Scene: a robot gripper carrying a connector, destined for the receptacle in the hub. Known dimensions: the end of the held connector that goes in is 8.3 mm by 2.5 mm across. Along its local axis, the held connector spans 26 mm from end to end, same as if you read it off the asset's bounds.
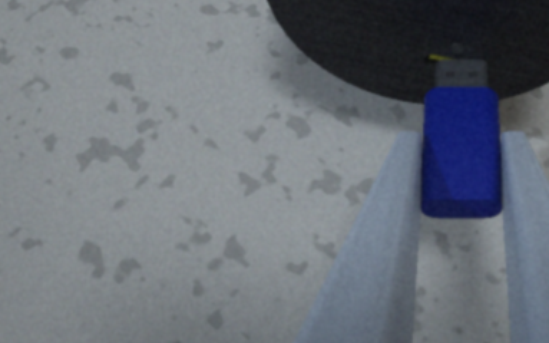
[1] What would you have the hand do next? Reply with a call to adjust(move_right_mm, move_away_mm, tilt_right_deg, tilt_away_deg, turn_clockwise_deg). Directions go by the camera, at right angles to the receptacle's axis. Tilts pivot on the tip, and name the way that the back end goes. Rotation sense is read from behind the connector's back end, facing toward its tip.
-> adjust(-1.9, 0.3, 0, 0, 17)
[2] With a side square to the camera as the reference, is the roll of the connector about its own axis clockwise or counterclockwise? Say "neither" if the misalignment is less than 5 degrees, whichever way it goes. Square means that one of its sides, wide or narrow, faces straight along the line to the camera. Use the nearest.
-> neither
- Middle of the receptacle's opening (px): (449, 64)
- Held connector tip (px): (461, 63)
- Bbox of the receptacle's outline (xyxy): [423, 54, 476, 73]
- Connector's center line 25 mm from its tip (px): (461, 200)
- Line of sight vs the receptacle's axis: 49 degrees
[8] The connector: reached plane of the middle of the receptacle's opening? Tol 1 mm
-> Yes
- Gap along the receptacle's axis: 0.1 mm
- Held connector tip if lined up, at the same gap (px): (449, 64)
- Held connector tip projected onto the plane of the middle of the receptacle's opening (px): (461, 63)
